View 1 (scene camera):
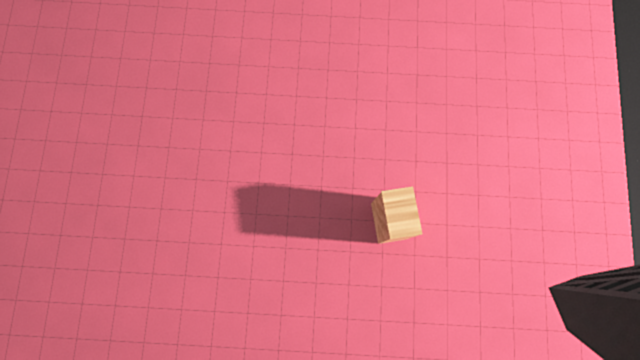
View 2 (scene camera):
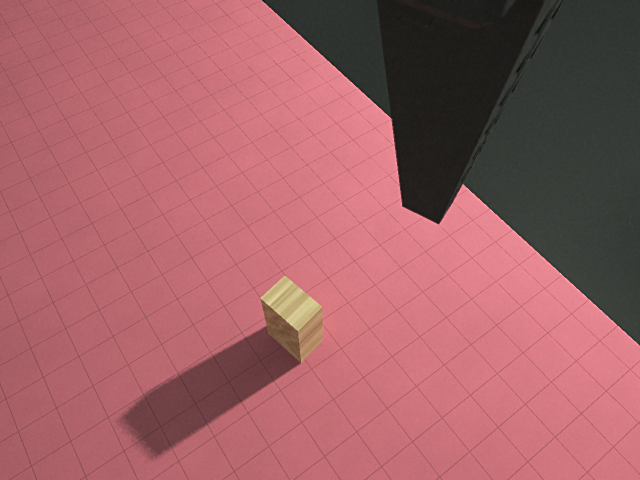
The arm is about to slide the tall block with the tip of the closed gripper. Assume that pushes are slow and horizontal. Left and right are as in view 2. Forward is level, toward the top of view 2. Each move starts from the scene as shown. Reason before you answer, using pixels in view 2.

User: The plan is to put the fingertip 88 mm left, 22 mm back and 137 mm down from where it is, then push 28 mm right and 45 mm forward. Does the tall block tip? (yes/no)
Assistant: Center of mass: (293, 321)
Path: (255, 360) to (300, 296)
The push is 51 mm up, and the edge of the base is 12 mm past the center of mass.
Tipping takes table friction over about 0.2, and most tables have more.
Answer: yes

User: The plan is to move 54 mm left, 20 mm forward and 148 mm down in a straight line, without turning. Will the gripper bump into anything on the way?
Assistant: Path of the gripper's tip: (428, 203) to (309, 306)
Height above the table: 189 mm to 41 mm
After 138 mm, a finger hits the tall block at (307, 294).
Answer: Yes.
